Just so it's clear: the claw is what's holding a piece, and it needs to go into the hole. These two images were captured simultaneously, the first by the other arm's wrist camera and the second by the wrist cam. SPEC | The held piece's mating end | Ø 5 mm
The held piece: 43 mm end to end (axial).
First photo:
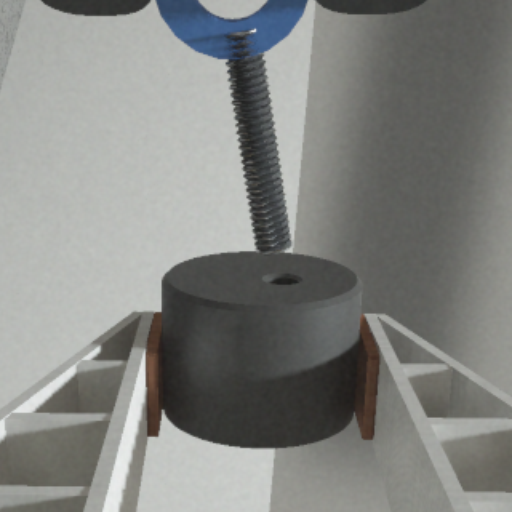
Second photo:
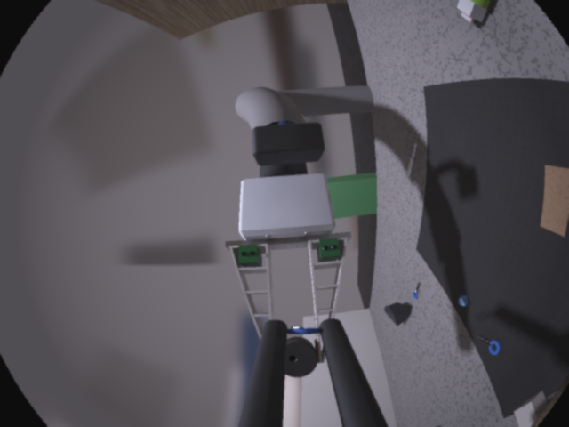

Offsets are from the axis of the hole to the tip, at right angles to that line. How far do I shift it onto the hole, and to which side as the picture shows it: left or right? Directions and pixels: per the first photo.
1 mm to the right

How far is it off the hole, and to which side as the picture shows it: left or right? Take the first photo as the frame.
1 mm to the left

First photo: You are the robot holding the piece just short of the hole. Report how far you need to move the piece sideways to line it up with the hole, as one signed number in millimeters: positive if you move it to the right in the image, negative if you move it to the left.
+1 mm

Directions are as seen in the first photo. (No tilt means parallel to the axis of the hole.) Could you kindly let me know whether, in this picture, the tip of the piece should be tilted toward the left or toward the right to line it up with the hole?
The tip should be tilted toward the left.

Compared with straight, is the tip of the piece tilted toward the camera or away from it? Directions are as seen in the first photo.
The tip is tilted 5.7° away from the camera.

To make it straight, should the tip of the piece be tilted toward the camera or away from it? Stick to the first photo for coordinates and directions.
The tip should be tilted 5.7° toward the camera.

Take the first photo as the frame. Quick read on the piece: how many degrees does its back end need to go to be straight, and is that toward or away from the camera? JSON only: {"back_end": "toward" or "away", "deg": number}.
{"back_end": "away", "deg": 5.7}

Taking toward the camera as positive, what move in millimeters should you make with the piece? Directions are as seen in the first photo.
-27 mm

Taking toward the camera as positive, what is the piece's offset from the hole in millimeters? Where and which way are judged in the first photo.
27 mm

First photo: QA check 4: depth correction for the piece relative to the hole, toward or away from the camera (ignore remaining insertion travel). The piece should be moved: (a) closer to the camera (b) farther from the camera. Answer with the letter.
b
